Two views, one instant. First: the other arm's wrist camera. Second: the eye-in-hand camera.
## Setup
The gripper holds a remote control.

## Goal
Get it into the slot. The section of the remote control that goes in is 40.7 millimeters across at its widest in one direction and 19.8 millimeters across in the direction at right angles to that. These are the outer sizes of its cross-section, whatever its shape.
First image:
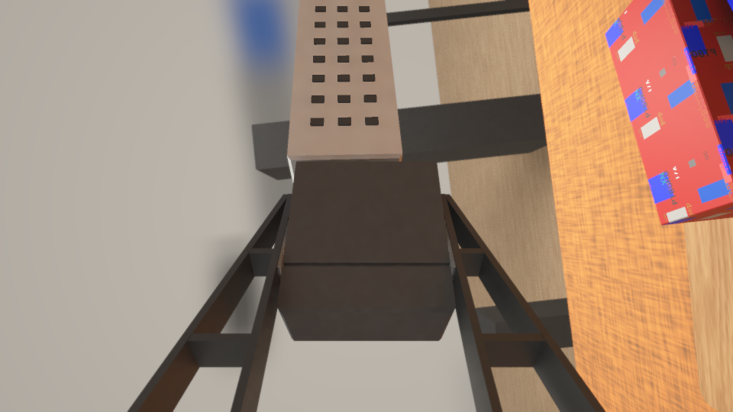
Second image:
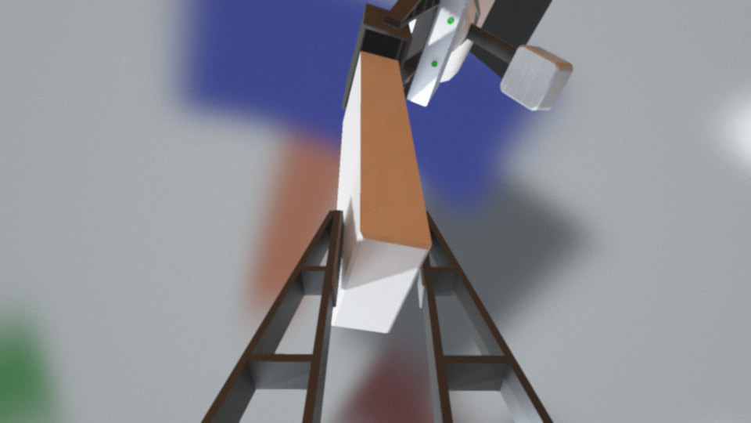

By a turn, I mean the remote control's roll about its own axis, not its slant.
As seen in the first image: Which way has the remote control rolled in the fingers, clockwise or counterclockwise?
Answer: counterclockwise
